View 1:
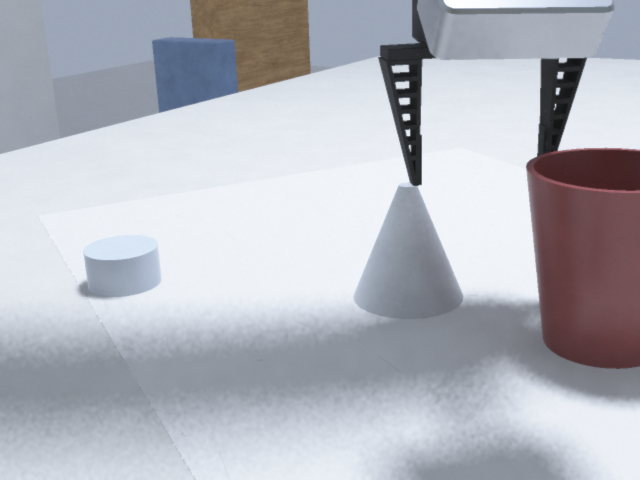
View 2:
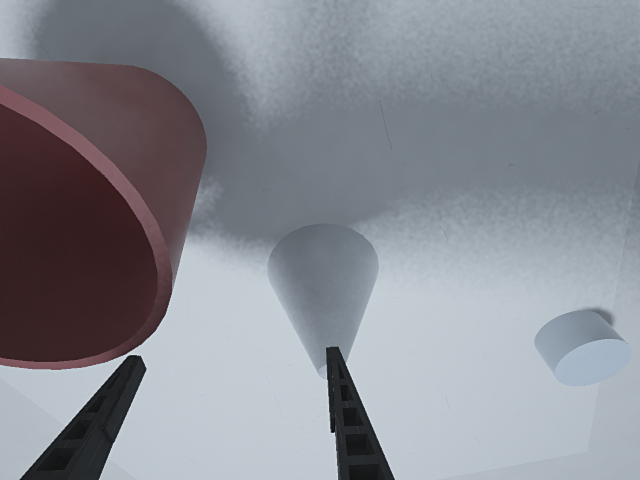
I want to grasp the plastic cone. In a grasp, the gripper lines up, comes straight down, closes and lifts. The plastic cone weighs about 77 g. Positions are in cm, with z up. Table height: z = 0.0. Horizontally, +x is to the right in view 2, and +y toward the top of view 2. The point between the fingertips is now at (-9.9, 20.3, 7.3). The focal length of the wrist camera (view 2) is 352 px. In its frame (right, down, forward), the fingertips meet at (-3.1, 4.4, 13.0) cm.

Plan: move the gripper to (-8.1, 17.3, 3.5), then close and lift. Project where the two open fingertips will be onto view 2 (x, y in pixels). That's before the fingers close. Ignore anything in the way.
(226, 337) and (358, 332)

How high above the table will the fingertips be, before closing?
3.5 cm

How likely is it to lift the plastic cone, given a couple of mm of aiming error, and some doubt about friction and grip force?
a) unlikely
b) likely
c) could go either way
a
